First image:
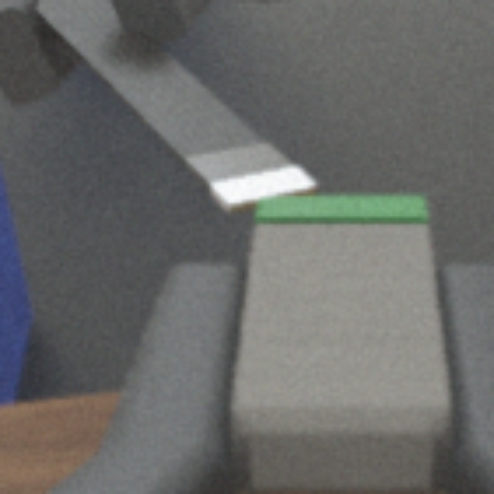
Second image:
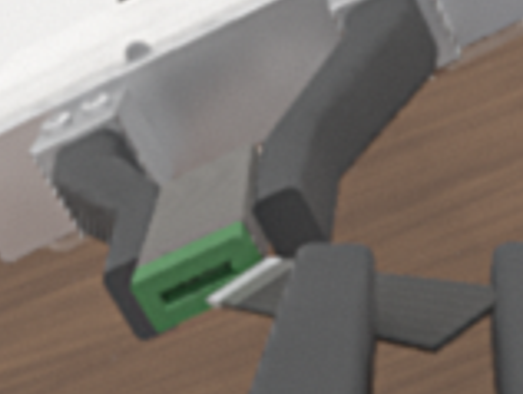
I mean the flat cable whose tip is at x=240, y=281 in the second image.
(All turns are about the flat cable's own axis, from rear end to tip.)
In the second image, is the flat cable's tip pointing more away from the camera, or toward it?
Away

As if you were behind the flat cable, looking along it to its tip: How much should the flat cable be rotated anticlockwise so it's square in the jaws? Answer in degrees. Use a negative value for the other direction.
-31

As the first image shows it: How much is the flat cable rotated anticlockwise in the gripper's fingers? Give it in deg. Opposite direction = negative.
-31
